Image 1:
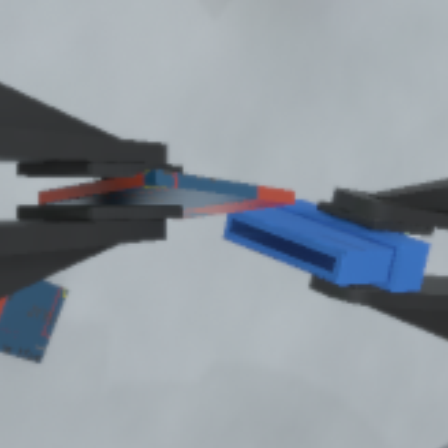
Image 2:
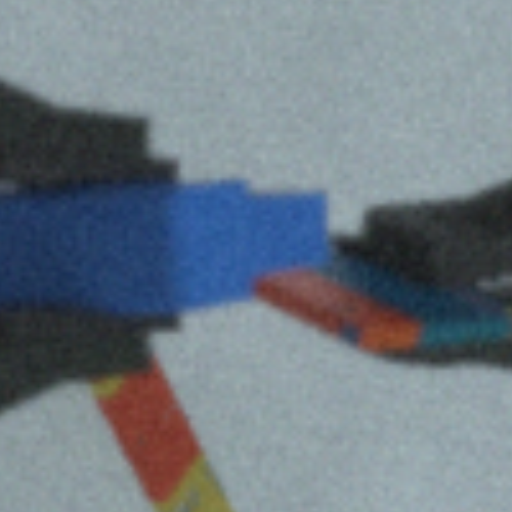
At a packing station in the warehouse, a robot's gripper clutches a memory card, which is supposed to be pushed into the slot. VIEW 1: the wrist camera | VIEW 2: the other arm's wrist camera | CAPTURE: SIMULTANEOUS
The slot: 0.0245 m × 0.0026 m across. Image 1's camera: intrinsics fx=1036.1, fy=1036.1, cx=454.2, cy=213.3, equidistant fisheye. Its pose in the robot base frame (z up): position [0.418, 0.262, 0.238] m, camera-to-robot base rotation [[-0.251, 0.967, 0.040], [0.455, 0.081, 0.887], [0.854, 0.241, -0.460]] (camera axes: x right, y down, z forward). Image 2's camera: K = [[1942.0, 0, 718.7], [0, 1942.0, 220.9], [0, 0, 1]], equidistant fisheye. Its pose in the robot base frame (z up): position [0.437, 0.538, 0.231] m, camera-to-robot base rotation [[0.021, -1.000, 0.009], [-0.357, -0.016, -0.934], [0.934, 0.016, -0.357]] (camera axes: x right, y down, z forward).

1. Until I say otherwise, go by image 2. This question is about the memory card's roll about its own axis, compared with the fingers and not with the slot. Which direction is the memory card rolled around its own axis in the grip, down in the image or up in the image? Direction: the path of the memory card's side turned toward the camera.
down

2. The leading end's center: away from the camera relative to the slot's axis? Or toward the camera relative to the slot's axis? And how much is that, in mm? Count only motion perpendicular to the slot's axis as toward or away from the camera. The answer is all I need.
away, 2 mm

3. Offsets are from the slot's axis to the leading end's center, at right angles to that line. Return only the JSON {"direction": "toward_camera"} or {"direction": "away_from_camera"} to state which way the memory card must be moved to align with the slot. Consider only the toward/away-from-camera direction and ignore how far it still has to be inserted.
{"direction": "toward_camera"}

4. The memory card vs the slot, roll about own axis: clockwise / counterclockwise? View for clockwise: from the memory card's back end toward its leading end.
counterclockwise

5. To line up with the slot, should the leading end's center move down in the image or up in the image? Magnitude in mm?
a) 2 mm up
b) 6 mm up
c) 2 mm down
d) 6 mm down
b

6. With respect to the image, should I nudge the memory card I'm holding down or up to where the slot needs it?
up
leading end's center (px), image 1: [235, 206]
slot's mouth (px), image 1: [280, 244]
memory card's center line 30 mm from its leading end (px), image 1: [104, 189]
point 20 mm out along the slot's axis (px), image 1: [198, 245]
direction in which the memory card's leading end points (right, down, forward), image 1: [0.44, 0.07, 0.90]
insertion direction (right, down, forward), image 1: [0.51, 0.02, 0.86]
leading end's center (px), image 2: [257, 289]
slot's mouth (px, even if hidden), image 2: [188, 228]
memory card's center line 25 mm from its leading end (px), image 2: [401, 284]
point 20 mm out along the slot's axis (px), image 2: [306, 213]
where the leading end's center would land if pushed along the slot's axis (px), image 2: [182, 302]
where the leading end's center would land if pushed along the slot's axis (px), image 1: [283, 207]
